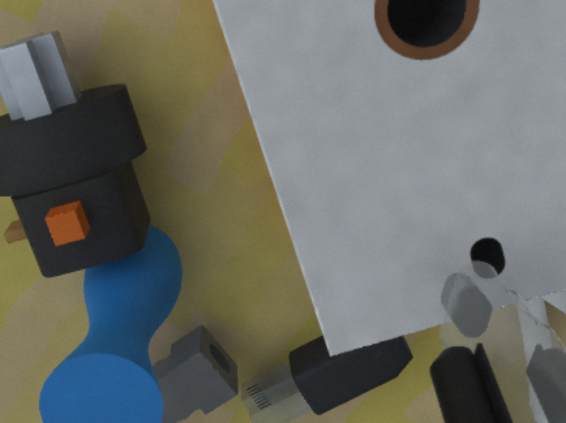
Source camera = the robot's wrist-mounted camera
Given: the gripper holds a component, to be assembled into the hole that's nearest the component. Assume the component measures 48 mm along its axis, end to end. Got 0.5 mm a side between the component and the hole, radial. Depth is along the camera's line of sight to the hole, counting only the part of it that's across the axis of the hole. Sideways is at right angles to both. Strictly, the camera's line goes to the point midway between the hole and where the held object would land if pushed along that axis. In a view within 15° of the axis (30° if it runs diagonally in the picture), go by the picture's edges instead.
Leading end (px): (455, 291)
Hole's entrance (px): (487, 258)
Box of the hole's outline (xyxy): [470, 237, 505, 278]
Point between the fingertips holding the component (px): (503, 356)
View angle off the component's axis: 31°
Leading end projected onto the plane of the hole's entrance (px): (448, 281)
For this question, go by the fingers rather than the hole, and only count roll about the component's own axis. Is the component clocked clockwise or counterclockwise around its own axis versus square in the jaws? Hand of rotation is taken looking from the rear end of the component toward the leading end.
Clockwise
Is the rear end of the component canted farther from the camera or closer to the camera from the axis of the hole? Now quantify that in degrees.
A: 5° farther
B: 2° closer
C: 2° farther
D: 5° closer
D
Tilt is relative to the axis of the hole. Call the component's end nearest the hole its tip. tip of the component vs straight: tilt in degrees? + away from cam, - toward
+5°
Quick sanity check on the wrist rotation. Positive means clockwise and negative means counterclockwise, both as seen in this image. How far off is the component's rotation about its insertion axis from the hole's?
30°
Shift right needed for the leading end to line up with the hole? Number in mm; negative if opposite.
7.3
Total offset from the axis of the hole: 7.3 mm
